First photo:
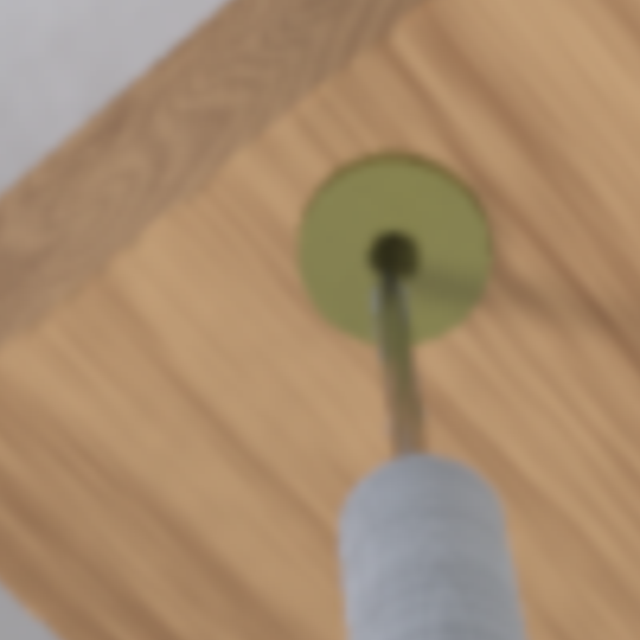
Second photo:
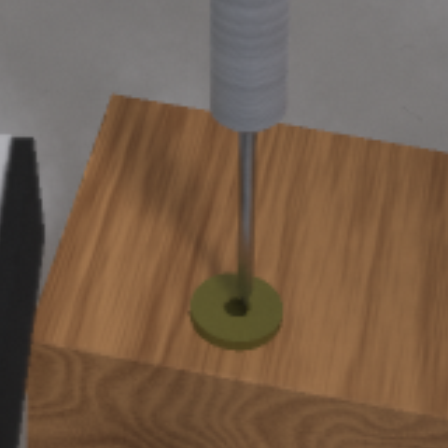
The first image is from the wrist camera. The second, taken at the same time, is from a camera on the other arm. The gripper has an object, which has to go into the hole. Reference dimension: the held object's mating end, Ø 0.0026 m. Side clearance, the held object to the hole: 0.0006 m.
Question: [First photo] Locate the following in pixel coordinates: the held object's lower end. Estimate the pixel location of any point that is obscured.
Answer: (385, 271)
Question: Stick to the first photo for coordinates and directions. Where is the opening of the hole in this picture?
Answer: (394, 257)
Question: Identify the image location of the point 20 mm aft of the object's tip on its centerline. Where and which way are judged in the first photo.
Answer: (402, 395)
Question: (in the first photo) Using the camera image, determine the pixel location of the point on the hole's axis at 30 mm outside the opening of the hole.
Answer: (385, 457)
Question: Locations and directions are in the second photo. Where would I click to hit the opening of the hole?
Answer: (236, 306)
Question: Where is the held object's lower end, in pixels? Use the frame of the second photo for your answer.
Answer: (244, 305)
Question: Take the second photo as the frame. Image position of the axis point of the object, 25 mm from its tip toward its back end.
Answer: (246, 183)
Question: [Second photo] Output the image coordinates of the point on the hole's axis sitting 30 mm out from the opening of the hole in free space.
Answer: (253, 165)
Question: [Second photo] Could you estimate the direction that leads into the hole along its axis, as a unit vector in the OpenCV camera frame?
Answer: [-0.07, 0.69, 0.72]
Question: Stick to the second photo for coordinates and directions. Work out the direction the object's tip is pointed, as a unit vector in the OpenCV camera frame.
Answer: [0.00, 0.73, 0.69]
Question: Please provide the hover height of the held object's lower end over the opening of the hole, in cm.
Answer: 0.02
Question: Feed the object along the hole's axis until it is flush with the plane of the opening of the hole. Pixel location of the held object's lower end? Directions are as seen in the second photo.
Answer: (244, 306)
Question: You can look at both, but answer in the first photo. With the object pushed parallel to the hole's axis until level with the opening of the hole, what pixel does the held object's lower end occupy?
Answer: (385, 270)
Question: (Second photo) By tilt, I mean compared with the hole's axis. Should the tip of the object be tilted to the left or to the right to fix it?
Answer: The tip should be tilted to the left.
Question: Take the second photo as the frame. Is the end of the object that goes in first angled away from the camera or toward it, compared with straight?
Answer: toward
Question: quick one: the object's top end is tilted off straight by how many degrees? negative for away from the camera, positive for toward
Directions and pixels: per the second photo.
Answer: -3°
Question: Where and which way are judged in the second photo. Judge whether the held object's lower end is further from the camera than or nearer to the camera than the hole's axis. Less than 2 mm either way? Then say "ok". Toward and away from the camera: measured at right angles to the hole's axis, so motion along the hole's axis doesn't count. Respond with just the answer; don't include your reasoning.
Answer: ok
